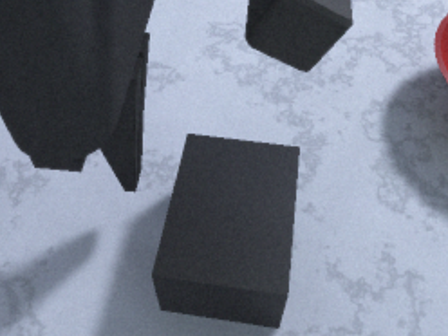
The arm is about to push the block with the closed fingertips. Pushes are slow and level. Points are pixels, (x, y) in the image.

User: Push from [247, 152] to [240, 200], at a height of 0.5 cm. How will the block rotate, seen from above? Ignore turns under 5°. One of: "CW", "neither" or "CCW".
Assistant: neither
